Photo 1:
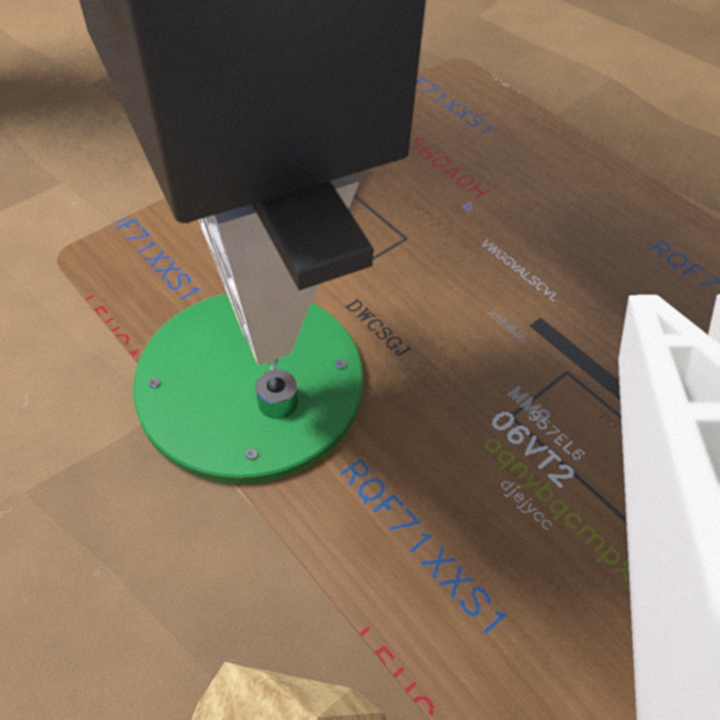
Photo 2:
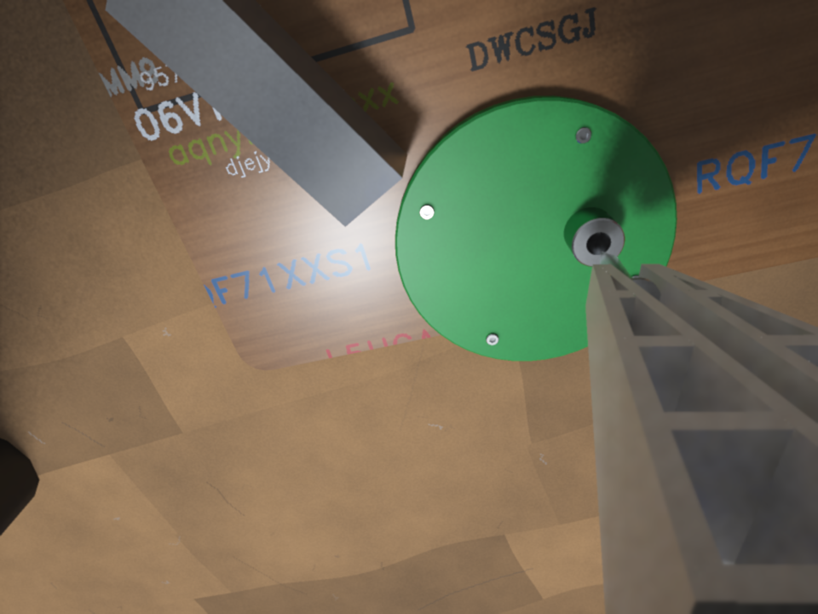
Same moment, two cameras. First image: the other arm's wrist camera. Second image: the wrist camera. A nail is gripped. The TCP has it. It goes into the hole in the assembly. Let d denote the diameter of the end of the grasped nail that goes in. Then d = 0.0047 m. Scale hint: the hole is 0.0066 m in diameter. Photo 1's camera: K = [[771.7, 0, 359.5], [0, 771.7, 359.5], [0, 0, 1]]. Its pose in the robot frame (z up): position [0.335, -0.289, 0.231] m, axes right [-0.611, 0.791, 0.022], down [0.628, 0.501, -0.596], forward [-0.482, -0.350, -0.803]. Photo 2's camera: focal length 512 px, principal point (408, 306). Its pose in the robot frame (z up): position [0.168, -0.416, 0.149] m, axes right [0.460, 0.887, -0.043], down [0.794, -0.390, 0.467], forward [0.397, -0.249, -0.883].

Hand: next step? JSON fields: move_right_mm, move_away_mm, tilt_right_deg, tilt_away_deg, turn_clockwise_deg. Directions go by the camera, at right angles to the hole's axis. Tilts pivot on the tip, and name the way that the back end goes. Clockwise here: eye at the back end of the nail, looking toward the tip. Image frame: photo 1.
{"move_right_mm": 0.2, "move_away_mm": -0.9, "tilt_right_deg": 1, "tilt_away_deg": -2, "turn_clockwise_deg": 0}
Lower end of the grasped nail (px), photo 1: (273, 371)
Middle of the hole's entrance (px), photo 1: (276, 385)
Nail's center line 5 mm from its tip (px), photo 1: (272, 362)
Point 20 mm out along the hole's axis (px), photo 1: (271, 349)
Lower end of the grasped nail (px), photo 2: (602, 252)
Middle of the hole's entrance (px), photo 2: (598, 243)
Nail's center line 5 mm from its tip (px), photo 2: (607, 260)
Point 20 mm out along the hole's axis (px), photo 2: (622, 274)
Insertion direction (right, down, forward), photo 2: [0.04, -0.47, 0.88]
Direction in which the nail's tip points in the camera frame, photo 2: [0.08, -0.46, 0.88]
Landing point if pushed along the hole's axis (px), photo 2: (595, 243)
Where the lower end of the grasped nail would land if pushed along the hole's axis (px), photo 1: (275, 383)
